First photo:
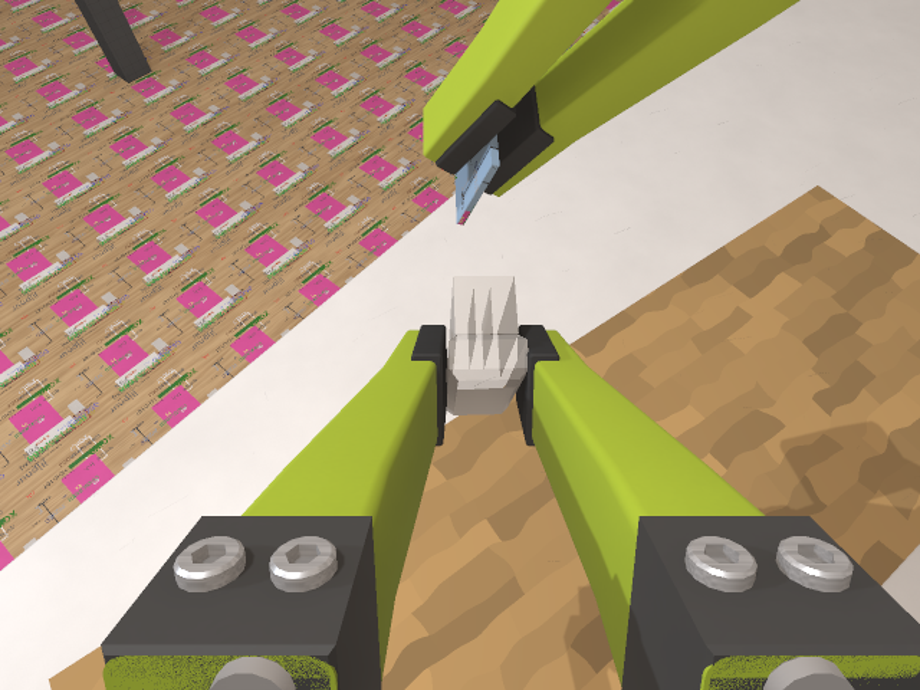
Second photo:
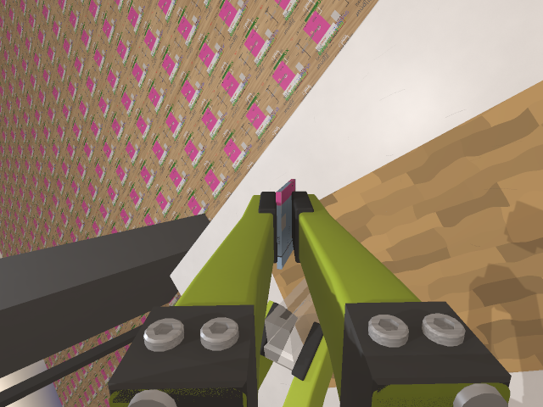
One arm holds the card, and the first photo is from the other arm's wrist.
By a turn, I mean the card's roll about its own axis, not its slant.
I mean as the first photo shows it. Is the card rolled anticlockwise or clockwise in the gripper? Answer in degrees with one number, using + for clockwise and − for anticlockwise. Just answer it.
-17.0
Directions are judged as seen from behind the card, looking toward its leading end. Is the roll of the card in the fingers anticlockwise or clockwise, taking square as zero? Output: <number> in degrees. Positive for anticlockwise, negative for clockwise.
-17.0
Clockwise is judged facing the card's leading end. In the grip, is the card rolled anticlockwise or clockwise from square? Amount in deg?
17.0 degrees anticlockwise
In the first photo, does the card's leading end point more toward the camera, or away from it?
Toward
